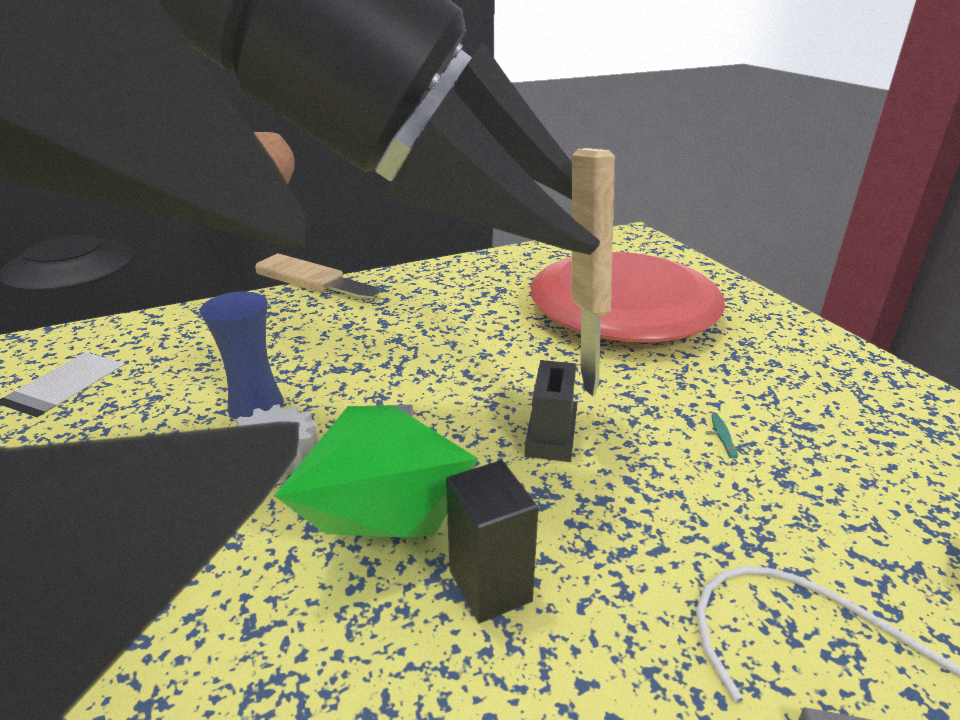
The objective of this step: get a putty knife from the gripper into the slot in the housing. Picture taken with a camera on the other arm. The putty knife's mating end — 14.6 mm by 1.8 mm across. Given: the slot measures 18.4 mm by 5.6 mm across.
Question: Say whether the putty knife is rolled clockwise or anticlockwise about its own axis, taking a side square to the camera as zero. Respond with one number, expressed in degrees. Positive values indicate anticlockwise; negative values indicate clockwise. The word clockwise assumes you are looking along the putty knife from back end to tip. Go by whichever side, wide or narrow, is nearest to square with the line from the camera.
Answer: 24
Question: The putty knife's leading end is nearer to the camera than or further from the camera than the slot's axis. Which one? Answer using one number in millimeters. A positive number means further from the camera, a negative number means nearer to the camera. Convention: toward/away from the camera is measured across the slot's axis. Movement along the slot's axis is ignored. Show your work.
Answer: Tip at (589, 392), slot at (555, 379)
Gap along the axis ≈ 1.0 mm
Pushed straight in, it lands at (589, 394)
Its miss has a component of 12.3 px nearer to the camera
Scale that way ≈ 1.34 px/mm
Offset = 12.3 / 1.34 = 9.2 mm
Answer: -9.2
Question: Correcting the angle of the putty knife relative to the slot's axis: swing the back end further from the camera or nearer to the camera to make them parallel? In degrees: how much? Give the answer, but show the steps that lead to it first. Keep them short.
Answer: If it were straight, the putty knife would be seen about 56° from end-on
It's seen about 67° from end-on
Its back end leans 67 - 56 = 11° further from the camera, so its tip points nearer to the camera
Answer: 11° nearer
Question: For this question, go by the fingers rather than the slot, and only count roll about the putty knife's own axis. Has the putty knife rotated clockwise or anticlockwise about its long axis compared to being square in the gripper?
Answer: Anticlockwise
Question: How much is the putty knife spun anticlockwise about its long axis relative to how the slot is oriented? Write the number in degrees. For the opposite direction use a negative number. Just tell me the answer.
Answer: 26
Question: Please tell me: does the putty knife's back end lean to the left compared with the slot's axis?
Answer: Yes
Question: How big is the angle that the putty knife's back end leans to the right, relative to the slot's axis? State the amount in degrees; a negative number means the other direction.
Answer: -4
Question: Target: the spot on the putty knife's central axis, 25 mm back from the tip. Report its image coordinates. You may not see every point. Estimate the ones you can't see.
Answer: (590, 334)
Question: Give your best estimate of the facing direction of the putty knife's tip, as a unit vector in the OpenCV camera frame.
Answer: [0.05, 0.94, 0.35]
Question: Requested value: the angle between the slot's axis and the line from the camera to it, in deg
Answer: 57
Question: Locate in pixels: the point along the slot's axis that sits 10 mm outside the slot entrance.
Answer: (556, 359)
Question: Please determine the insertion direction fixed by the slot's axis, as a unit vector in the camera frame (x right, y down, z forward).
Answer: [0.00, 0.85, 0.53]
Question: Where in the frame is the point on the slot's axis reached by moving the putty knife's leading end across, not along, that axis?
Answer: (555, 377)
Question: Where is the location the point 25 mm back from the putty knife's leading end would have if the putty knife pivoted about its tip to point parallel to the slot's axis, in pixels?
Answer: (595, 339)
